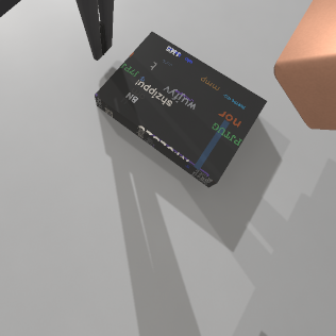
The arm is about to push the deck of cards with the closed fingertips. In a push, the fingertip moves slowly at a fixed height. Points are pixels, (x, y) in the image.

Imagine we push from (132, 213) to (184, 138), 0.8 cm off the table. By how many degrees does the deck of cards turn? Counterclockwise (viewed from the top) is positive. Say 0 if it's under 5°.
16
